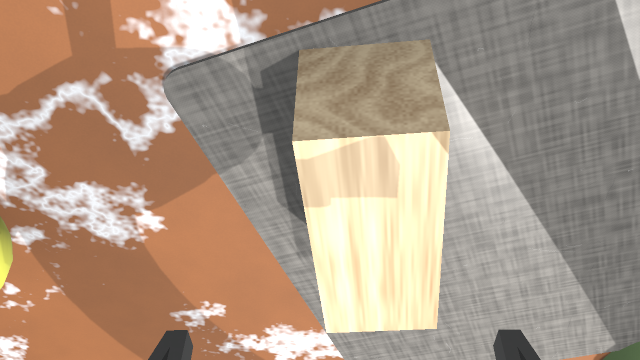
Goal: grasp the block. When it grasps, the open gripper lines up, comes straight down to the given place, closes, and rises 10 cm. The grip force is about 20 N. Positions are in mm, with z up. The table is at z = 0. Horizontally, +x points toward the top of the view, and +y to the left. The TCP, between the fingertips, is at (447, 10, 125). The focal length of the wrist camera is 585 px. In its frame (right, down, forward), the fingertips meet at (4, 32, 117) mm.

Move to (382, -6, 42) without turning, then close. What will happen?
It's held firmly, and lifts cleanly.

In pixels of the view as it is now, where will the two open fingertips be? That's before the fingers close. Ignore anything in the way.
(298, 232) and (460, 231)
